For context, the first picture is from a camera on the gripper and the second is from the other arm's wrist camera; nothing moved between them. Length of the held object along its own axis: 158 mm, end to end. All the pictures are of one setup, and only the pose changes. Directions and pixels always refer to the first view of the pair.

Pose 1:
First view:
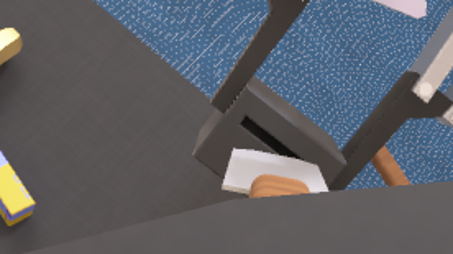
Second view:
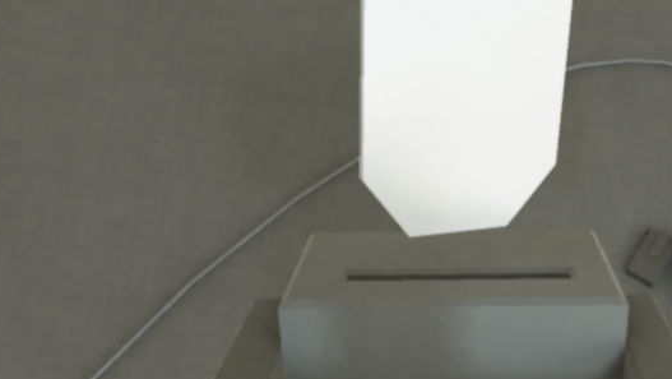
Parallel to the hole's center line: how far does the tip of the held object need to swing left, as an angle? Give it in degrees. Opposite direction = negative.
1

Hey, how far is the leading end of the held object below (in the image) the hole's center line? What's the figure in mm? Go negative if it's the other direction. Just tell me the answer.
2
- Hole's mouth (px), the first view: [278, 147]
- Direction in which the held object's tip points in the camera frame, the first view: [0.03, -0.22, 0.98]

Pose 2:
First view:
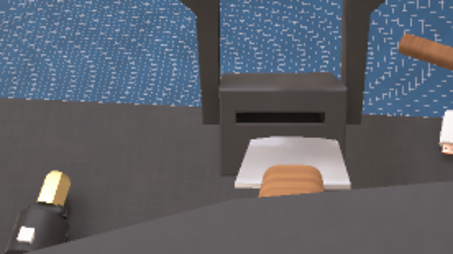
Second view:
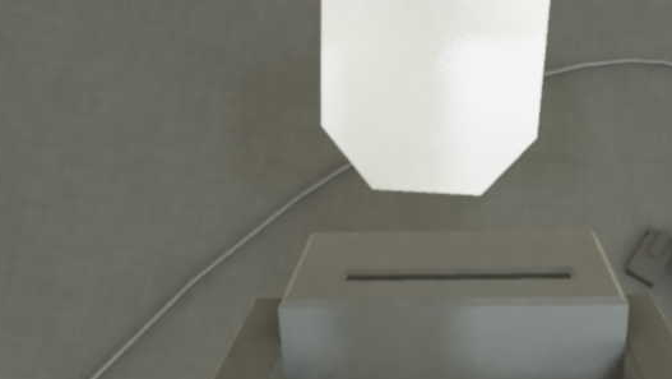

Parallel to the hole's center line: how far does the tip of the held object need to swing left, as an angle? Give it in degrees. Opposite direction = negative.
4

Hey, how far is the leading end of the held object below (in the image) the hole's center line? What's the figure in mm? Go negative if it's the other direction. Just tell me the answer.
5
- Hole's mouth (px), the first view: [280, 118]
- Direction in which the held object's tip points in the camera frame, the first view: [0.07, -0.26, 0.96]

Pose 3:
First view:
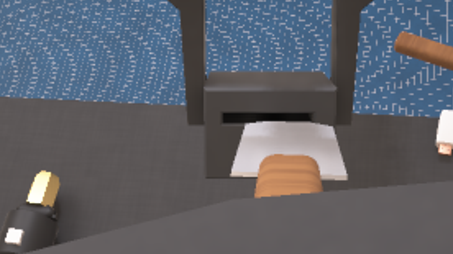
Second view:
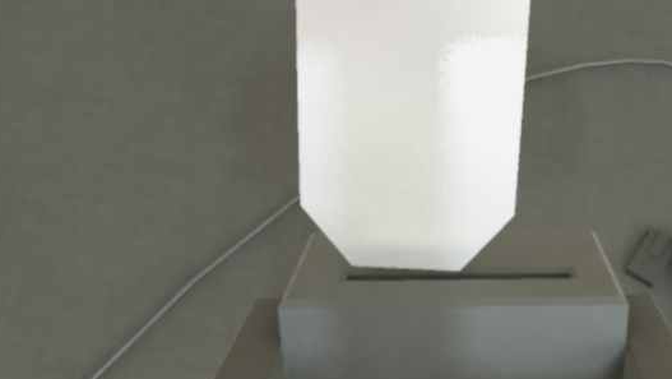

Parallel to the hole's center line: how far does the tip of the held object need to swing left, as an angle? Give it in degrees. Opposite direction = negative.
3

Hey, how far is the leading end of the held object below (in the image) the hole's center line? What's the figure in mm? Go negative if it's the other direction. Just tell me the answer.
1
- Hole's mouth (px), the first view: [267, 118]
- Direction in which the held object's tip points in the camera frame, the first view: [0.06, -0.29, 0.96]

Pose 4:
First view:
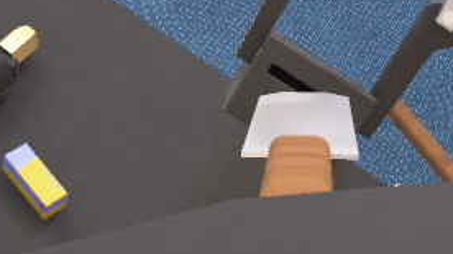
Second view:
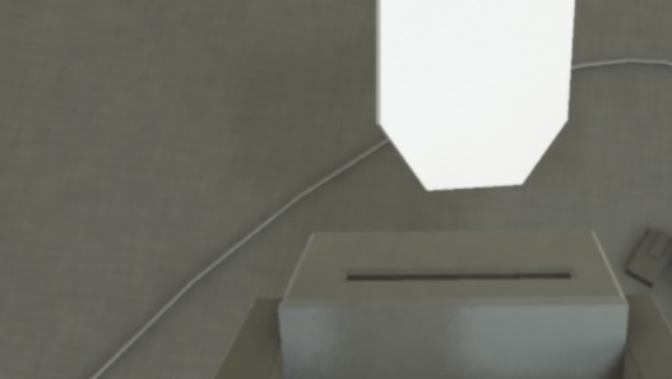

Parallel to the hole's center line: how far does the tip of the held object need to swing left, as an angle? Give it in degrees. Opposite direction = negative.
5

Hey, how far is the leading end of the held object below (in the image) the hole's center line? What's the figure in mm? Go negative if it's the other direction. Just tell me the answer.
-1
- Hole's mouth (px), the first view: [307, 91]
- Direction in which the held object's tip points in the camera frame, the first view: [0.09, -0.35, 0.93]

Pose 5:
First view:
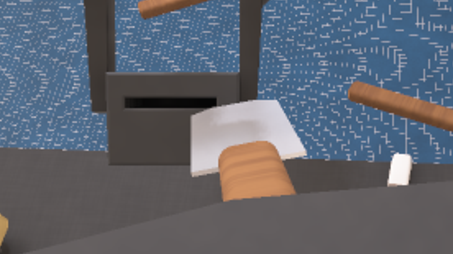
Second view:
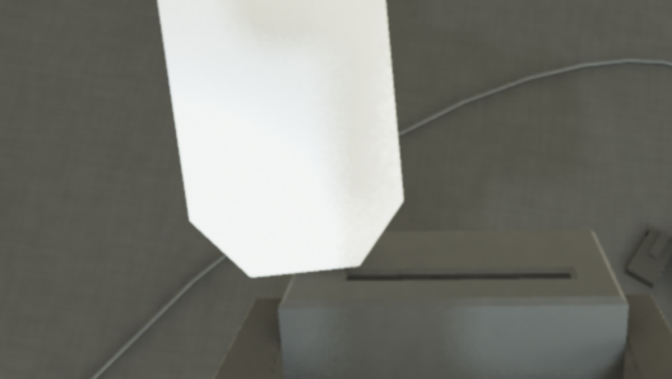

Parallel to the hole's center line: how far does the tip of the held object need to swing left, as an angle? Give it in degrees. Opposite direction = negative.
-4

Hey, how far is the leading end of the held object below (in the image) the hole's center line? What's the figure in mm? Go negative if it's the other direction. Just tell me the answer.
1
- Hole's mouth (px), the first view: [170, 103]
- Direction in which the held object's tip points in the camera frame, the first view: [-0.07, -0.33, 0.94]
